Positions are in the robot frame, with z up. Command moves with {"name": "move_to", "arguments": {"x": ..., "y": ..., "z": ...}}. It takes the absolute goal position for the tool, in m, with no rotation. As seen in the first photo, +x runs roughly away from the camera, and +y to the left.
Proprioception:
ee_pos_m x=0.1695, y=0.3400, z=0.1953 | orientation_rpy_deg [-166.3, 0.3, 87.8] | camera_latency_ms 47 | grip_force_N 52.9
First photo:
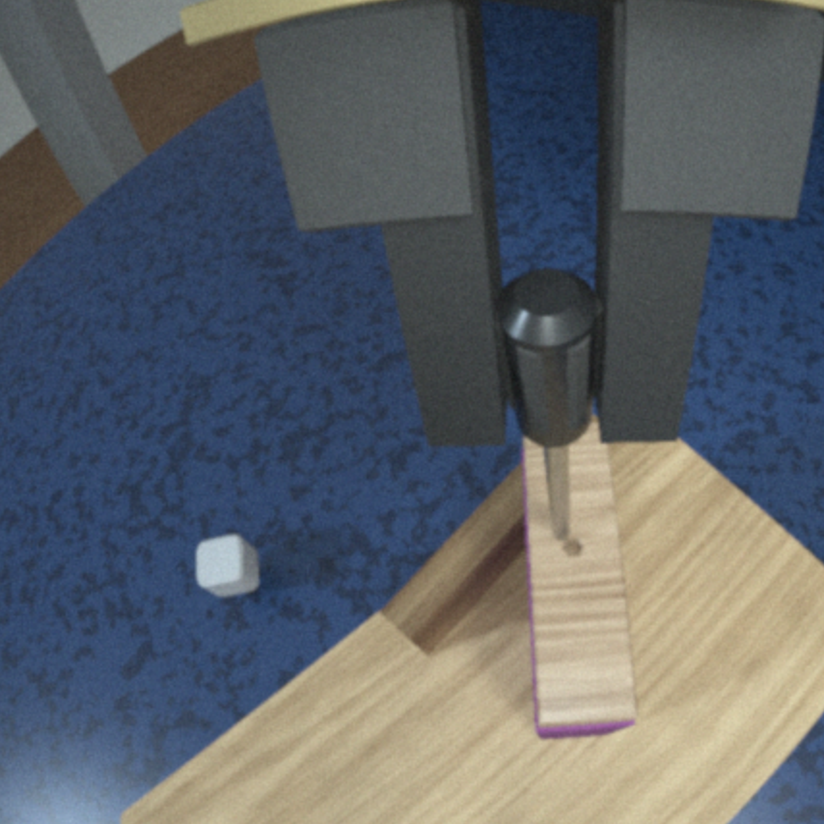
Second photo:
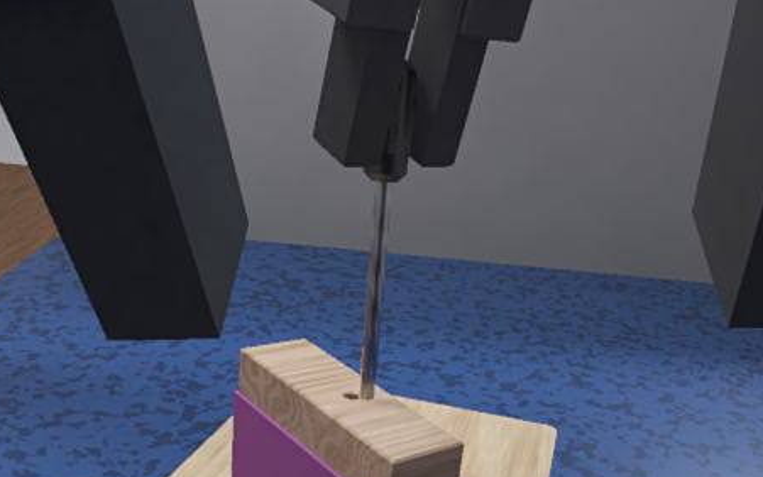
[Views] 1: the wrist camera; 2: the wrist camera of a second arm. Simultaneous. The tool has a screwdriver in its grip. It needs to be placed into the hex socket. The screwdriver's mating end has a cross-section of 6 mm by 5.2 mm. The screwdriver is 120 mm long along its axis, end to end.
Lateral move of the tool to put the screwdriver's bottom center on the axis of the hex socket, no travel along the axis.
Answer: {"name": "move_to", "arguments": {"x": 0.1650, "y": 0.3362, "z": 0.1953}}
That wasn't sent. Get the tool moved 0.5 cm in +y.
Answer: {"name": "move_to", "arguments": {"x": 0.1695, "y": 0.3450, "z": 0.1953}}
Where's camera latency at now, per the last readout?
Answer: 47 ms
